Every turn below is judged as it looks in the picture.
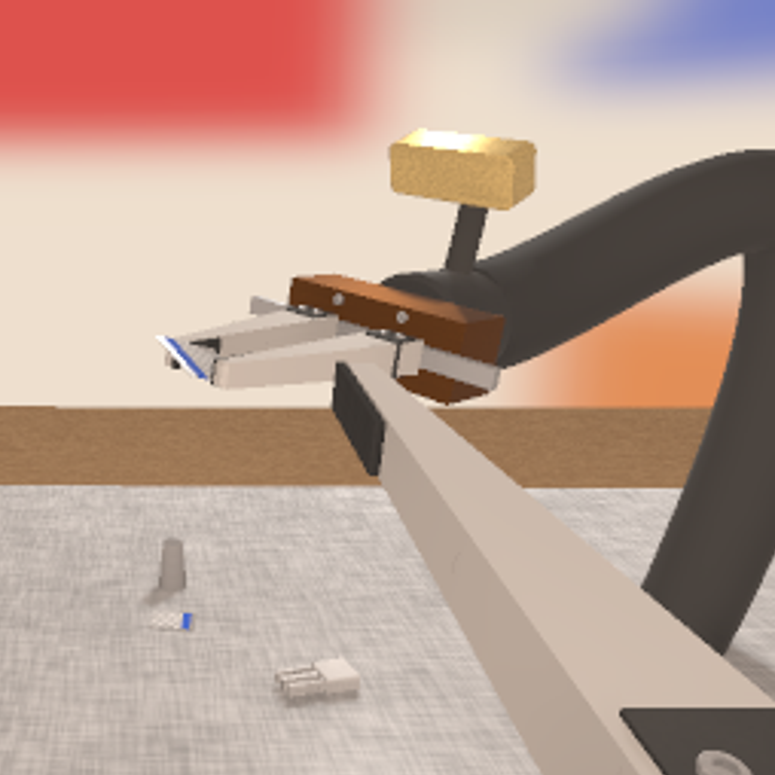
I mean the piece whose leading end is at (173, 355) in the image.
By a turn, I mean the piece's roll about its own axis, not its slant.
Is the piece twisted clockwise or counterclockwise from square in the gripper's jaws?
clockwise
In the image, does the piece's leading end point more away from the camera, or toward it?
toward
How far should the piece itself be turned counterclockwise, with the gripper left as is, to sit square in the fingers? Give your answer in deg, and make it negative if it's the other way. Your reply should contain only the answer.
23
